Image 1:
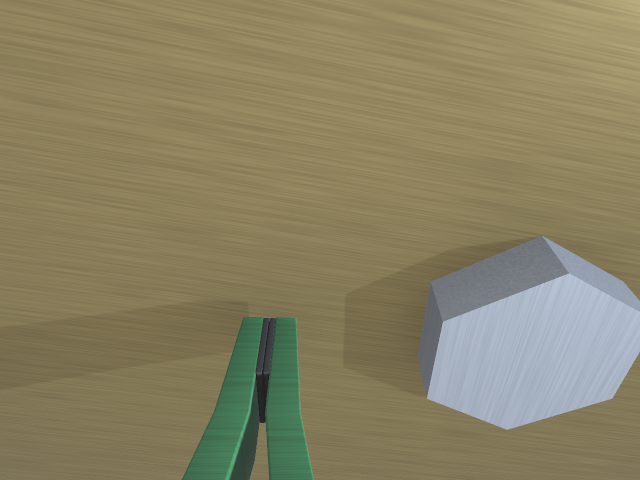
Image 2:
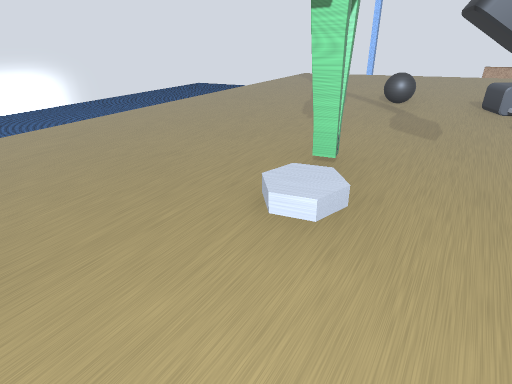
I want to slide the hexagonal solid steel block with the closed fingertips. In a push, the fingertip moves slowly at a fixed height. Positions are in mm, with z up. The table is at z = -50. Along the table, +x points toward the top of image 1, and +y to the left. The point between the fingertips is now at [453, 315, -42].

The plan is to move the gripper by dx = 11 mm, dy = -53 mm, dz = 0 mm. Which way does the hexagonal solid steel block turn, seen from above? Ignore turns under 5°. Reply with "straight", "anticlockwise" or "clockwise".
clockwise

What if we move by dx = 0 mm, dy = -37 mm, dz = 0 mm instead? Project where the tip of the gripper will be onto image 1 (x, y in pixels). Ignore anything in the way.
[419, 342]

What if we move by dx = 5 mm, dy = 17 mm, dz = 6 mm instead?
[195, 346]
